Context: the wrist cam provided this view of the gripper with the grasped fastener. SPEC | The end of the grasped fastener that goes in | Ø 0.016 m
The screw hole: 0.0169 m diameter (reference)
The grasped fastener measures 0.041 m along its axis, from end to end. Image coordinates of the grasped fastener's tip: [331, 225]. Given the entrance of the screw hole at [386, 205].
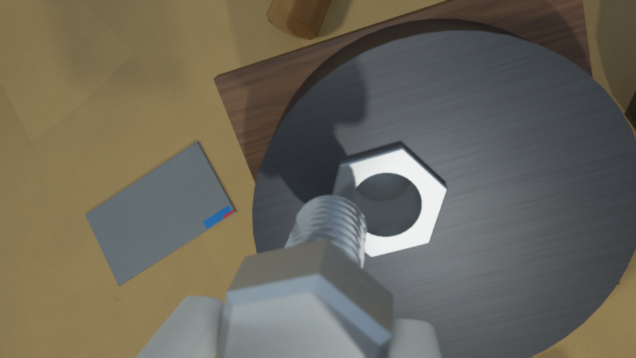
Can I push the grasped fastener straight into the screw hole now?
Not yet. Swing the grasped fastener's tail end 5° right, pivoting on its tip. Shift the grasped fastener 12.5 mm right. Then slide it straight in.
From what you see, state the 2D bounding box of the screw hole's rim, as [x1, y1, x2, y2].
[350, 172, 422, 237]
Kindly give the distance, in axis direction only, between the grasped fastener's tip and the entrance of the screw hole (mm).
9.7
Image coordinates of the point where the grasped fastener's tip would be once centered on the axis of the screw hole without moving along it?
[388, 224]
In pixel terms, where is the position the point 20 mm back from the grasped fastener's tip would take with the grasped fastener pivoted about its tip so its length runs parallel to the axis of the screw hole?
[327, 276]
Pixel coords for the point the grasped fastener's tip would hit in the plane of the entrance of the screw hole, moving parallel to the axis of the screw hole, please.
[332, 206]
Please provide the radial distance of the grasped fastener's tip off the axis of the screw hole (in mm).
12.5
